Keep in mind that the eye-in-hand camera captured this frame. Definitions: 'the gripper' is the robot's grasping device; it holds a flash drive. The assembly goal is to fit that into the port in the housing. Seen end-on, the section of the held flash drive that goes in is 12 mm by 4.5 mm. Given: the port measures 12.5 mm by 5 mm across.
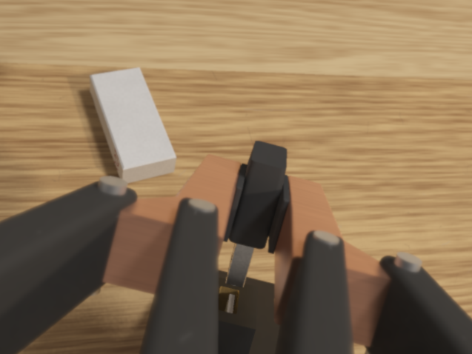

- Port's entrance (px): [228, 299]
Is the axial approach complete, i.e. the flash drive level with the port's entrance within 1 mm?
No
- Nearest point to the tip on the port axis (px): [233, 281]
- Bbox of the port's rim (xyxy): [215, 285, 239, 314]
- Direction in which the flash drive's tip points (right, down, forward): [-0.27, 0.93, 0.24]
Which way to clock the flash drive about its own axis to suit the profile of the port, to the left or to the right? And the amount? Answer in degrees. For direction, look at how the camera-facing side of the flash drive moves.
Right, 1 degree
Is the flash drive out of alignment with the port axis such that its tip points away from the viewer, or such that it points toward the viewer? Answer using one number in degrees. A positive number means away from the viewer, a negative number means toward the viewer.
6
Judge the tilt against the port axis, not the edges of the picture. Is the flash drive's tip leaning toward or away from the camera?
It's leaning away from the camera.
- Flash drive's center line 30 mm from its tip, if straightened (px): [268, 160]
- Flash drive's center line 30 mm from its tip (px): [267, 164]
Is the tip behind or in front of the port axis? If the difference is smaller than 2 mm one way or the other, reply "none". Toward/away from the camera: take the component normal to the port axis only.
Behind
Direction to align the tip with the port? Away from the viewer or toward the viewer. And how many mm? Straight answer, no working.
Toward, 5.0 mm
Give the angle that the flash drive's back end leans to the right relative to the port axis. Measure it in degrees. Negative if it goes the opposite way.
0
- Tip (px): [236, 273]
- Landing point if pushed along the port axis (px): [231, 290]
